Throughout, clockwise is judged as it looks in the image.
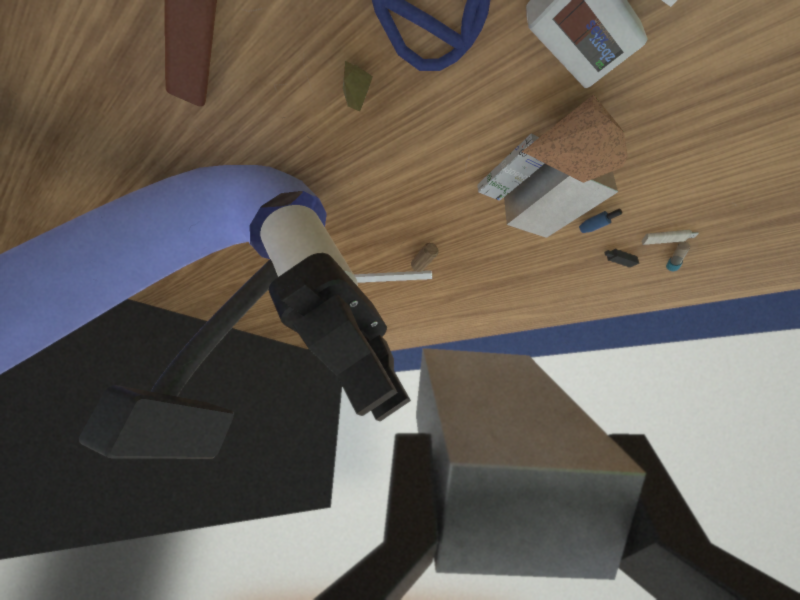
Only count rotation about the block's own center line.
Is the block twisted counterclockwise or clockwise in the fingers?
clockwise
